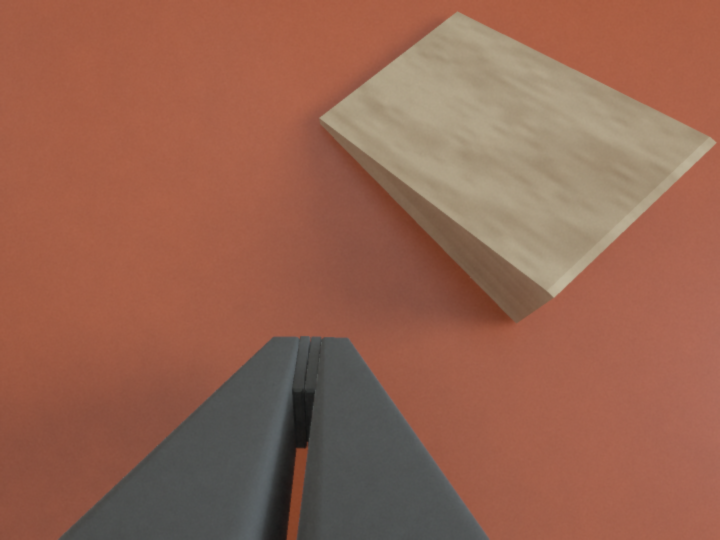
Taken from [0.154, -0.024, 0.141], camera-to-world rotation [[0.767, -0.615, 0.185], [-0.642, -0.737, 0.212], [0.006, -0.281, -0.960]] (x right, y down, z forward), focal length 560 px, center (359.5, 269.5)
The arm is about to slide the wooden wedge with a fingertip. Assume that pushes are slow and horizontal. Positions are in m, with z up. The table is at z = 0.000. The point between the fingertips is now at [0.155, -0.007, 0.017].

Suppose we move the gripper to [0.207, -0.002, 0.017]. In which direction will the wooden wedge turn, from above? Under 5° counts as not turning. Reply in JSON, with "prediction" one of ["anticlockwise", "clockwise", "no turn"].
{"prediction": "no turn"}

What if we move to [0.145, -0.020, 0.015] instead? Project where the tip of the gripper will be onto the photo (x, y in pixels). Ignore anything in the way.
[314, 444]

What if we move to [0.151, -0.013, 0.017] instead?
[316, 400]

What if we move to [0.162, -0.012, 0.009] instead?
[349, 367]
